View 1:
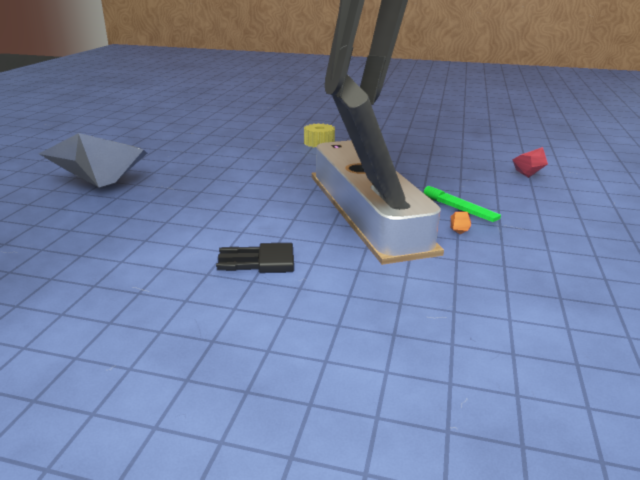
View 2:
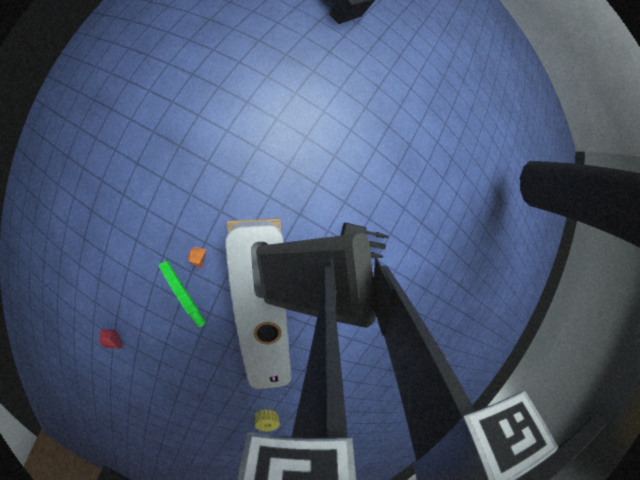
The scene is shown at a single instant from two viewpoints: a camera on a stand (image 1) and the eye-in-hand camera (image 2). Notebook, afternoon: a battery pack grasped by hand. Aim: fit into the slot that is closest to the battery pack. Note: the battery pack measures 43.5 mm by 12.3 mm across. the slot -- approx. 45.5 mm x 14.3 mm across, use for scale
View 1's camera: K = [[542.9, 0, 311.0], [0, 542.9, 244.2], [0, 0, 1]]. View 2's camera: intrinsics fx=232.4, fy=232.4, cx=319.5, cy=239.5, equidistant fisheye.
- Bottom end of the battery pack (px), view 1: [385, 187]
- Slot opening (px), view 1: [389, 196]
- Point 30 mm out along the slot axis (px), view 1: [393, 154]
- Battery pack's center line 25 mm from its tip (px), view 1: [375, 161]
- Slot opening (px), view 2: [261, 271]
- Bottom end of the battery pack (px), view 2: [266, 274]
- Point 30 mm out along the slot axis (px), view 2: [264, 286]
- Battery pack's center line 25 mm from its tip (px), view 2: [286, 276]
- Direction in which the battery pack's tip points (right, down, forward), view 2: [-0.68, 0.08, 0.73]
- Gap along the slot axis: 7 mm
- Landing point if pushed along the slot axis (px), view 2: [266, 271]
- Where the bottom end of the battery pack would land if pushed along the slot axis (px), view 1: [384, 196]
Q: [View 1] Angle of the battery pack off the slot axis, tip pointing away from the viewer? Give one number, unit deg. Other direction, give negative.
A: +26
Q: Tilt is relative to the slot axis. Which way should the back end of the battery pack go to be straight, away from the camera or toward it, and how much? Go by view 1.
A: Away from the camera, 26 degrees.
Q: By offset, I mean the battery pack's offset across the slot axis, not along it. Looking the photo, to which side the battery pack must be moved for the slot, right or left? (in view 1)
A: Right
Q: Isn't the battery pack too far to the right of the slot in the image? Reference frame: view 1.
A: No
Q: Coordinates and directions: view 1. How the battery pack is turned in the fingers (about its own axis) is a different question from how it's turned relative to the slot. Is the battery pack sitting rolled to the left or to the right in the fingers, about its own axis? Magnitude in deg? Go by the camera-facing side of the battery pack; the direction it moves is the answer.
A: 11° right
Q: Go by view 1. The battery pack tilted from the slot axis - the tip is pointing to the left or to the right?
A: Right
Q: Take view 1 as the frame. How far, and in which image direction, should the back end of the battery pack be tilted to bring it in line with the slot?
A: 18° to the right
